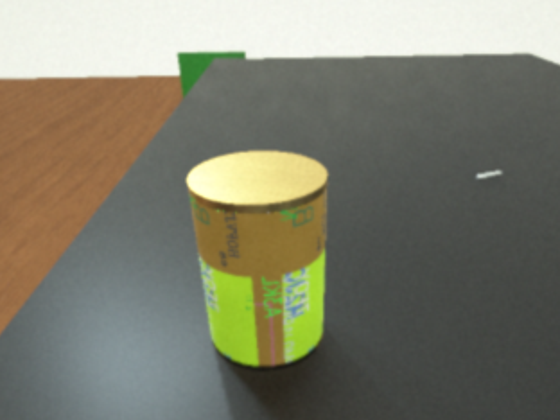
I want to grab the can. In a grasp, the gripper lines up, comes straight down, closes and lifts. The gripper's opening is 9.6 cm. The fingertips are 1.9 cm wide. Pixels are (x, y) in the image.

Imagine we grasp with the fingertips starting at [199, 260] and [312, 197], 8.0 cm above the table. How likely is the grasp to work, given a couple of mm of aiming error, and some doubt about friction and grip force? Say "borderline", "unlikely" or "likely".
likely
